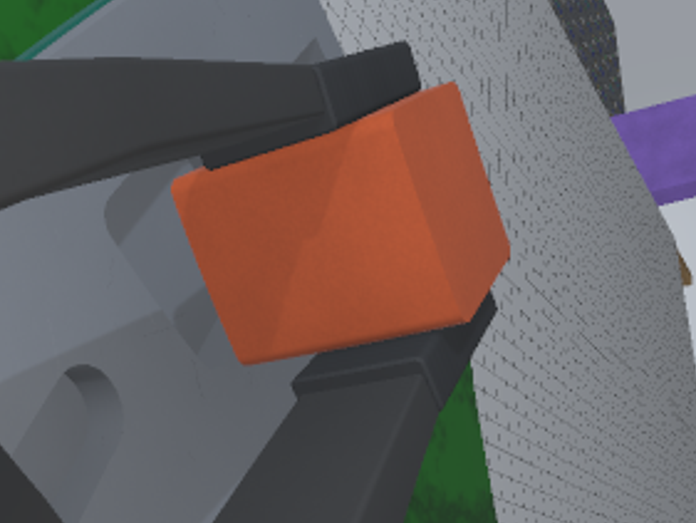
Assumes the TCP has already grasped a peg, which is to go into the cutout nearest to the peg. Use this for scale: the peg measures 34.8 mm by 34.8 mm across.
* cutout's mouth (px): (200, 236)
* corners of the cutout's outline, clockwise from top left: (195, 101), (283, 252), (216, 380), (95, 213)
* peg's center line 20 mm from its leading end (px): (338, 224)
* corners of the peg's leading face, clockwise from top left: (167, 182), (264, 139), (322, 297), (242, 371)
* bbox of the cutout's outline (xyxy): [95, 101, 283, 380]
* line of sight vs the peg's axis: 55°
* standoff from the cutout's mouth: 0.0126 m
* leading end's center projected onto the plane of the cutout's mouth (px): (204, 258)
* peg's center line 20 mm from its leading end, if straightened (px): (336, 225)
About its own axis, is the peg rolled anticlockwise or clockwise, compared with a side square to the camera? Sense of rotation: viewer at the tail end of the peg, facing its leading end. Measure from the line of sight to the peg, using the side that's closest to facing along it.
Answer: anticlockwise
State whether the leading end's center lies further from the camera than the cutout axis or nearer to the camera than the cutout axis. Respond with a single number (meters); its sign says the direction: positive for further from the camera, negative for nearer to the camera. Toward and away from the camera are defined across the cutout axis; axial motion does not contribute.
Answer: -0.0006
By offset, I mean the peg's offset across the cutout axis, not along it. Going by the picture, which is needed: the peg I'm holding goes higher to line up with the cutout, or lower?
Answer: higher
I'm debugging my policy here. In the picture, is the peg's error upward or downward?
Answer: Downward
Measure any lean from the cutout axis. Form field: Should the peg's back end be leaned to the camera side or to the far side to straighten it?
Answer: The back end should be leaned 2° to the camera side.
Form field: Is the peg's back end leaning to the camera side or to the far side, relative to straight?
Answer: The back end leans 2° to the far side.
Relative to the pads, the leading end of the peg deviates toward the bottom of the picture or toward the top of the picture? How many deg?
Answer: 0°
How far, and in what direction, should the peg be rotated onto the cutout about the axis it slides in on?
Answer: 19 degrees counterclockwise
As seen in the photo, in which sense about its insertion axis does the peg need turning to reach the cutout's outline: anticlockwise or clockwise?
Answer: anticlockwise
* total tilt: 2°
